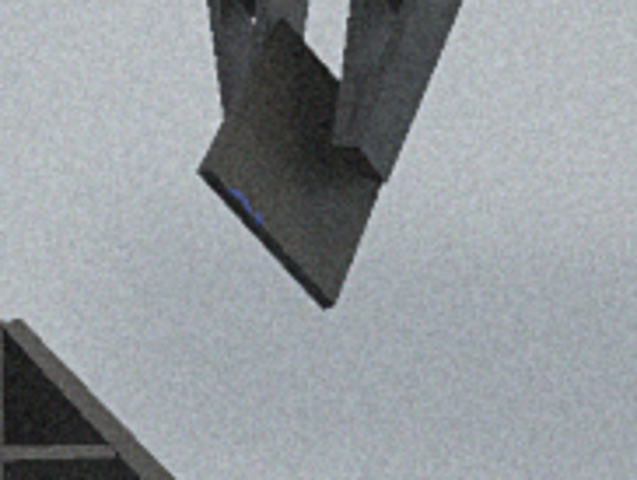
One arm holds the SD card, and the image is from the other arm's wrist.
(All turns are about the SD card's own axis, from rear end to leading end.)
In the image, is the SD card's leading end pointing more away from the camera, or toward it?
Toward

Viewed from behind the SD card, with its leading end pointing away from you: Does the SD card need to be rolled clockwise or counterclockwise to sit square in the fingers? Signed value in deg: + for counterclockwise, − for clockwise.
+31

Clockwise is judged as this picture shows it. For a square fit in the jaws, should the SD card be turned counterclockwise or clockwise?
Clockwise
